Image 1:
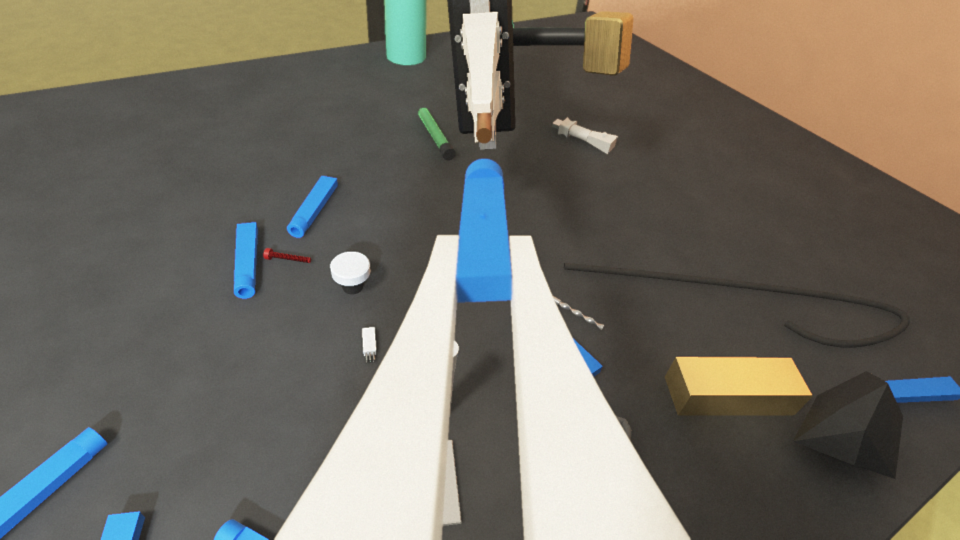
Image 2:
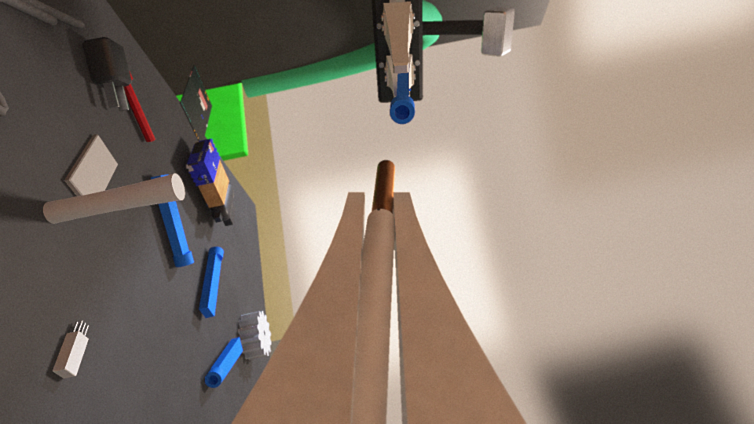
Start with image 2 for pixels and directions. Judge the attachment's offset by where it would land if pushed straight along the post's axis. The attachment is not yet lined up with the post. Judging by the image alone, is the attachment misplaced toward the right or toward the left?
Toward the right

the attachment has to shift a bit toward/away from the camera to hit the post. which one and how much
away, 0.9 mm
